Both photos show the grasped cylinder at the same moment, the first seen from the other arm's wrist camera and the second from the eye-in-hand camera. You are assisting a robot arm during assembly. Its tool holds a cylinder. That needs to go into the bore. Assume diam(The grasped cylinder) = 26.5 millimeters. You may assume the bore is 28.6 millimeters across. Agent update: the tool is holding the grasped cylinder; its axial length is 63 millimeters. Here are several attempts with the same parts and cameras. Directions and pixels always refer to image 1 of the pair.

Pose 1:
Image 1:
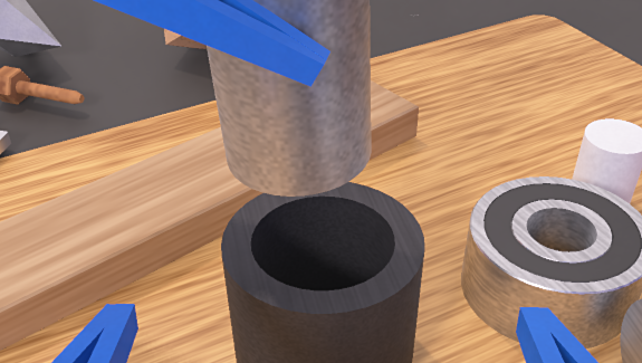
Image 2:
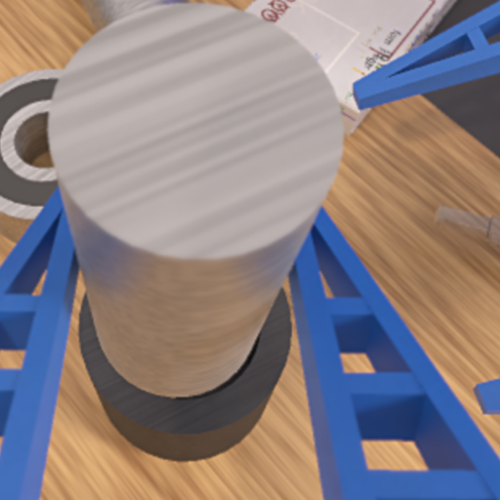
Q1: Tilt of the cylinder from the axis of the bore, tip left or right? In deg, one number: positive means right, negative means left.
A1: 3

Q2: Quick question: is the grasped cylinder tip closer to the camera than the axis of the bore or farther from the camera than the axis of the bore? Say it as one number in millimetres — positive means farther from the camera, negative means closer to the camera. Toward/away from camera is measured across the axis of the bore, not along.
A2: 3

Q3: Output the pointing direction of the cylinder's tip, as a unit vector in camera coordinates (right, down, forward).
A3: [0.05, 0.71, 0.70]

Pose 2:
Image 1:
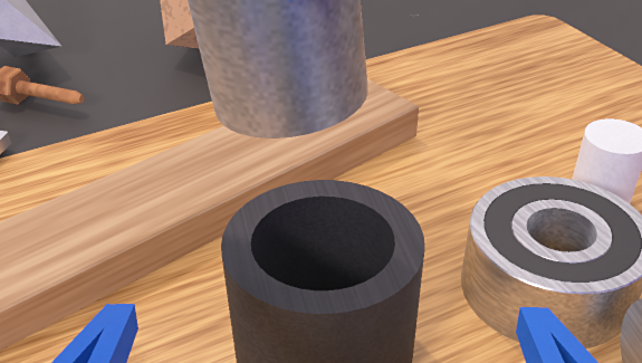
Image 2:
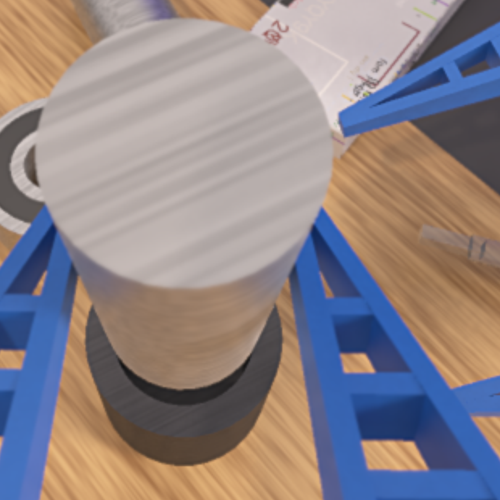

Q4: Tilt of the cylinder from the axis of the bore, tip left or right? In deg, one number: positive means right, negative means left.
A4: 6

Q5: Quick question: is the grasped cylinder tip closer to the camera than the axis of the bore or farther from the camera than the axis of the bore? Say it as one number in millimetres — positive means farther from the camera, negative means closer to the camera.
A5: 2

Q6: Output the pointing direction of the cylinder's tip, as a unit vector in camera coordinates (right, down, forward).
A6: [0.12, 0.75, 0.66]

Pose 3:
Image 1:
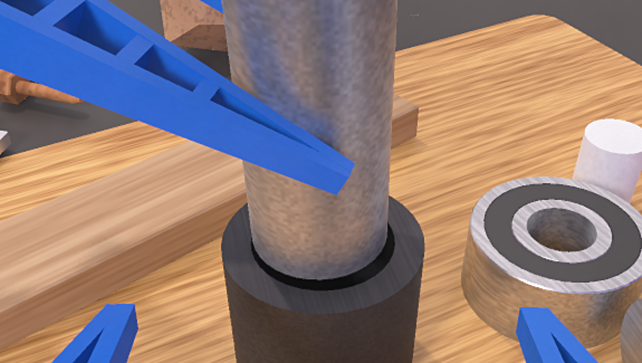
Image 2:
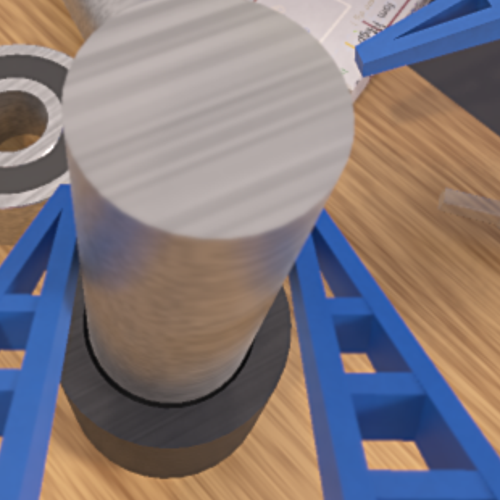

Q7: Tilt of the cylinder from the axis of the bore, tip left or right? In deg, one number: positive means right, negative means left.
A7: 1

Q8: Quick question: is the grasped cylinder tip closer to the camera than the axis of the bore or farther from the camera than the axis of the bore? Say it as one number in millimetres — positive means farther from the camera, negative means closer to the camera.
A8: 0

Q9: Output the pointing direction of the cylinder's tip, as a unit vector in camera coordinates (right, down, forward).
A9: [0.03, 0.71, 0.71]
